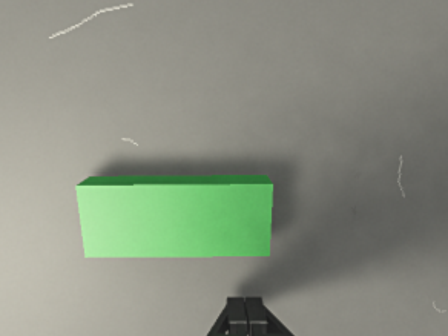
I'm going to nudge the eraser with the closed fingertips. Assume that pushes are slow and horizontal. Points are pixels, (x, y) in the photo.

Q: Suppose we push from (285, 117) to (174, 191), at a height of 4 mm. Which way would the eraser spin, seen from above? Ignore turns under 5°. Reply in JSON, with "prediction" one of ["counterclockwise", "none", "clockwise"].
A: {"prediction": "none"}
